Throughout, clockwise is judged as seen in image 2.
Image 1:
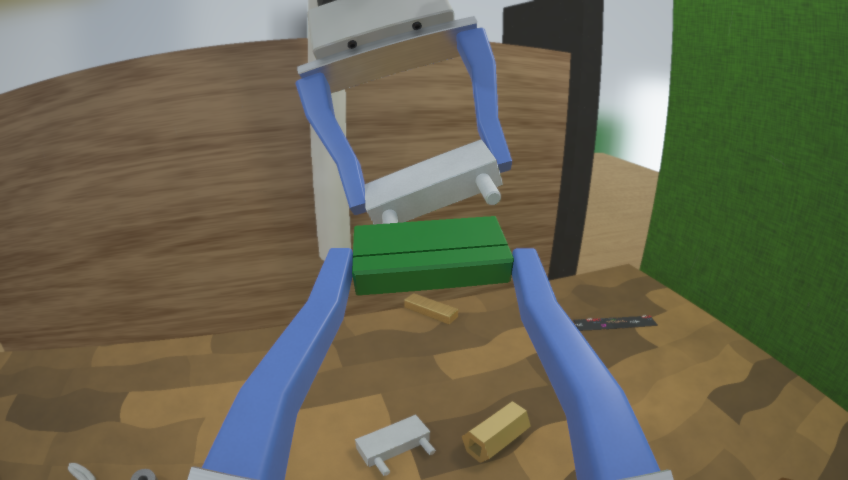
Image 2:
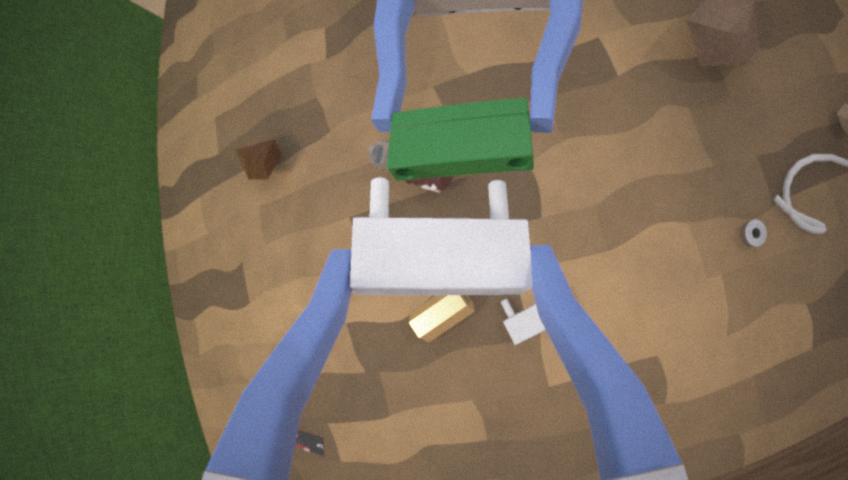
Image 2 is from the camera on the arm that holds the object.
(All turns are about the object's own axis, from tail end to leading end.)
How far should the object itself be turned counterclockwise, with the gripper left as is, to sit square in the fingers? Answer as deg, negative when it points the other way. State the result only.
6
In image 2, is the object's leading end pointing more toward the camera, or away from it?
away
